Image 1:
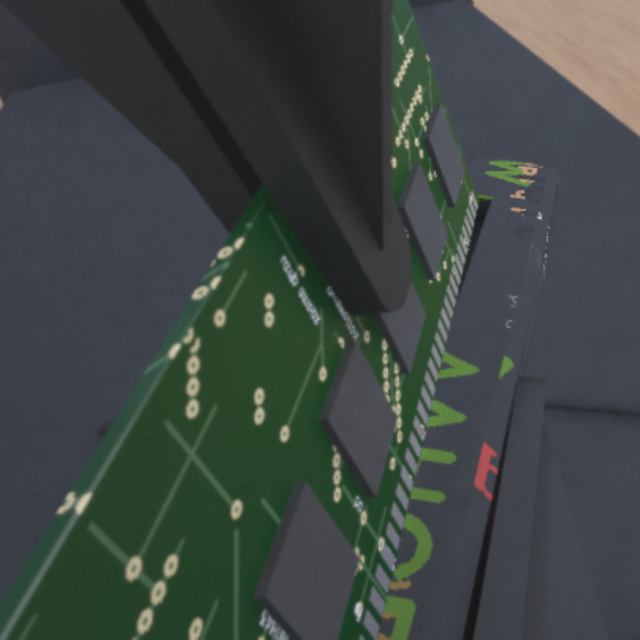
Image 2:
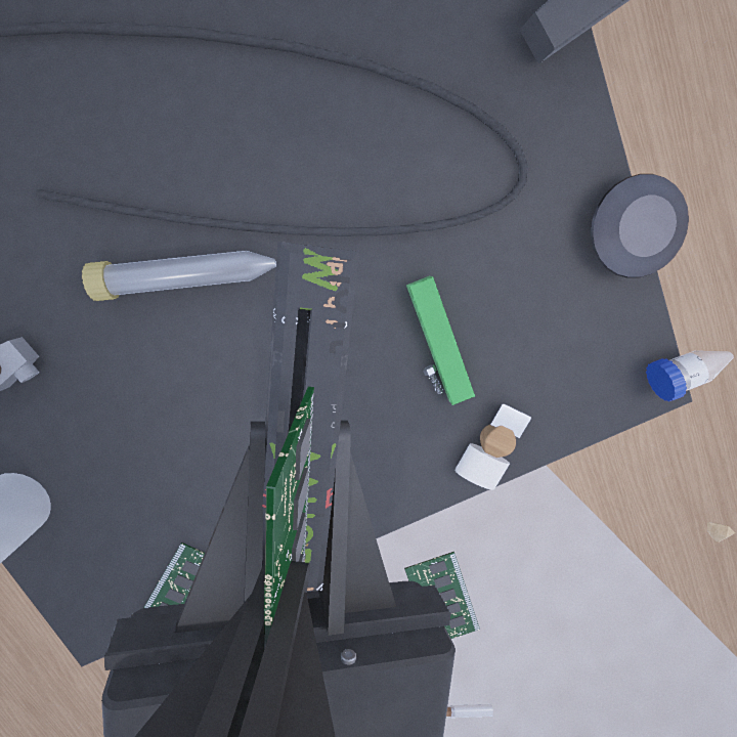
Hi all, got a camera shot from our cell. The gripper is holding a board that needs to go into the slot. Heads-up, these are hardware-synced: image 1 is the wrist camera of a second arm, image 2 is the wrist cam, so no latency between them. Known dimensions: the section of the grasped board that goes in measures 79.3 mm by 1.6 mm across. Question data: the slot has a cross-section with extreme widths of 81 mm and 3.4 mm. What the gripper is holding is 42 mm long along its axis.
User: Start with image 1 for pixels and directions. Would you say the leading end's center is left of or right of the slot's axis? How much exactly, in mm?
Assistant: Left, 0.5 mm
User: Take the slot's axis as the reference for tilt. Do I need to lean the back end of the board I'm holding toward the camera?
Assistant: No.
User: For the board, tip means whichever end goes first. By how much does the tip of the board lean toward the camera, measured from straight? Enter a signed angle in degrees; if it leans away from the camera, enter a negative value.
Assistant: -4°
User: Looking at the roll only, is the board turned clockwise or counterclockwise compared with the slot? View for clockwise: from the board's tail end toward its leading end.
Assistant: Counterclockwise
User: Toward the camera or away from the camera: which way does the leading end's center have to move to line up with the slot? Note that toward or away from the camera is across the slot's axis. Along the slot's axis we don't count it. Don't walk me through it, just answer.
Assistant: Away
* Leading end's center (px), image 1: [422, 421]
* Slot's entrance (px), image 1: [427, 350]
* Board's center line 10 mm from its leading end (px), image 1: [396, 370]
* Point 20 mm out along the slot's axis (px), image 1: [428, 240]
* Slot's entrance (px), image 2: [292, 449]
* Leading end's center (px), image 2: [304, 511]
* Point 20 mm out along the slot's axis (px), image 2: [300, 483]
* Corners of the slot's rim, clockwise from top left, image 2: [298, 309], [310, 310], [288, 568], [277, 569]
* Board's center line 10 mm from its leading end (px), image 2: [297, 535]
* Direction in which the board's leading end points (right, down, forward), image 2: [0.05, -0.38, 0.92]
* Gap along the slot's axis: 5.8 mm
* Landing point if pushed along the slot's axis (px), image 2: [302, 500]
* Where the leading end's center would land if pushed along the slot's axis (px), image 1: [422, 453]
